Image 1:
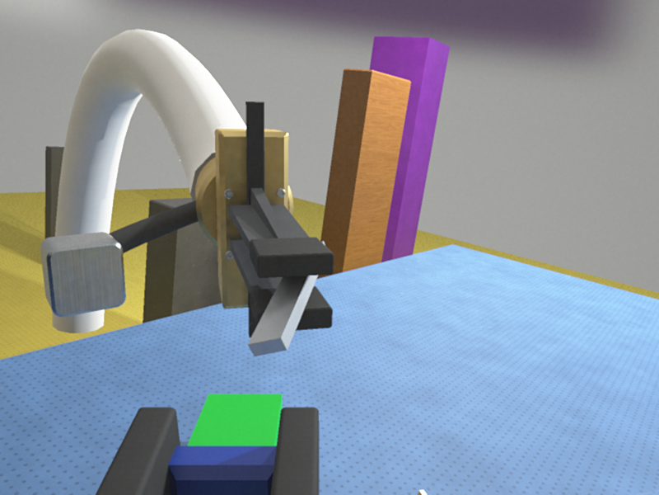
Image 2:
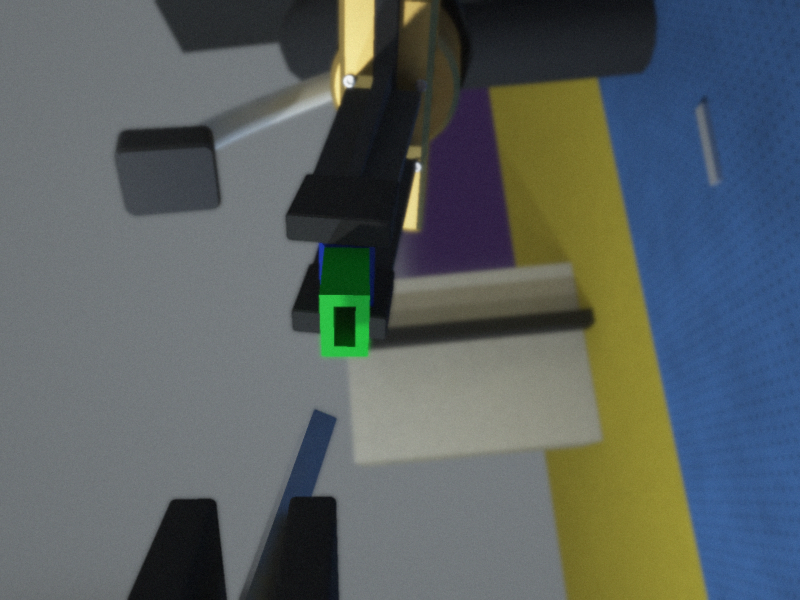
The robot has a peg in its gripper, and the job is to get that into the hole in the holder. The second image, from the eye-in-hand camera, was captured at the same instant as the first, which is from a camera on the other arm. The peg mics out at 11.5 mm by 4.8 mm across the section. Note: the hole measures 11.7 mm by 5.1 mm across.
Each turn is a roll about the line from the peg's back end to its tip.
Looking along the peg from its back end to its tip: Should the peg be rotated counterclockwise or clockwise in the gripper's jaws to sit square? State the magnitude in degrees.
20° counterclockwise
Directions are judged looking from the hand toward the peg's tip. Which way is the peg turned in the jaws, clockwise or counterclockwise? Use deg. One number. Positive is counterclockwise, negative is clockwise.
-20
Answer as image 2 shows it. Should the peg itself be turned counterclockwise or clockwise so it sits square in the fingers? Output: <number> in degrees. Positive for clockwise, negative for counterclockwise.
-20
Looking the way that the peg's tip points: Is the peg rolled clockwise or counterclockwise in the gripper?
Clockwise
